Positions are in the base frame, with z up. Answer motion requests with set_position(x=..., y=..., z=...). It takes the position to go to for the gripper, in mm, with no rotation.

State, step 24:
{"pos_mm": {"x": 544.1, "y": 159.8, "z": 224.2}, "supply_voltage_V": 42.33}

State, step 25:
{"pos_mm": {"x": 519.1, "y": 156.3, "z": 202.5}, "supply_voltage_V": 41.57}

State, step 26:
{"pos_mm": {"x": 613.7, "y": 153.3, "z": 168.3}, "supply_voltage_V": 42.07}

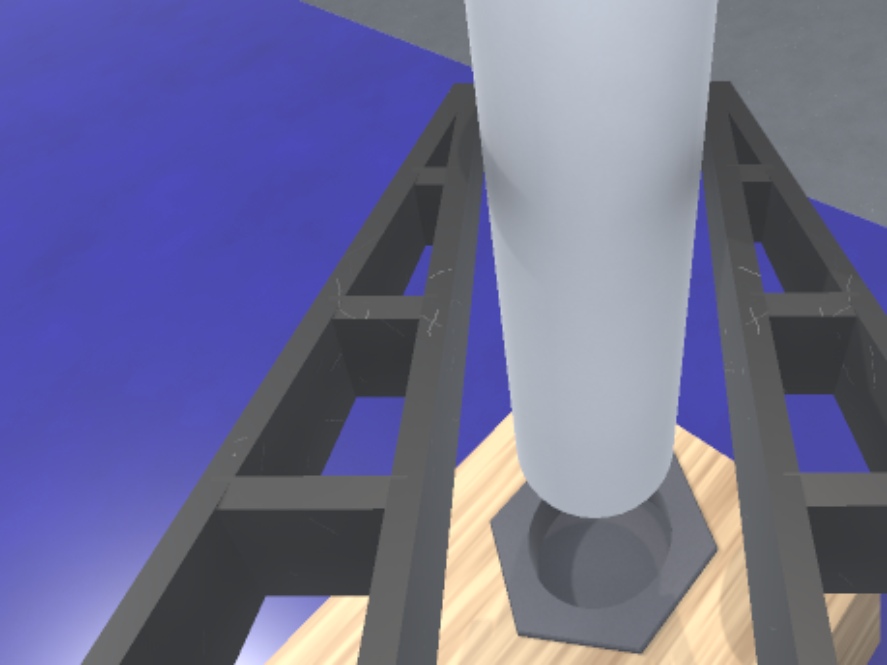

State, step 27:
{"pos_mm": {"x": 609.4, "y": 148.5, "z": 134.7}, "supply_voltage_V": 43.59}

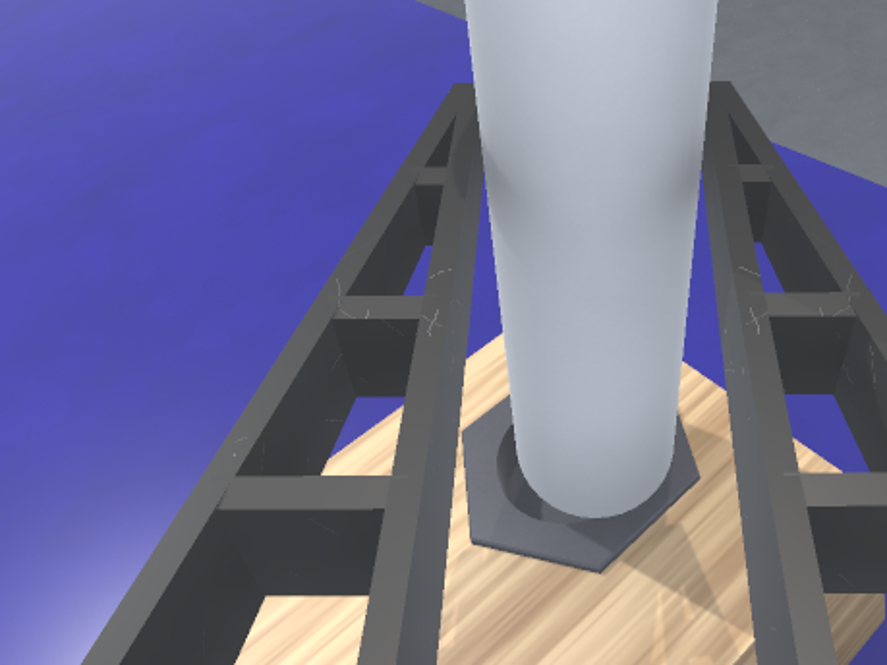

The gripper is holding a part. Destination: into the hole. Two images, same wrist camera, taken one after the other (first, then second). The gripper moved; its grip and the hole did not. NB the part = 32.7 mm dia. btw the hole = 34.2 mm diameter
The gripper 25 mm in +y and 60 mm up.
set_position(x=609.4, y=173.5, z=194.7)
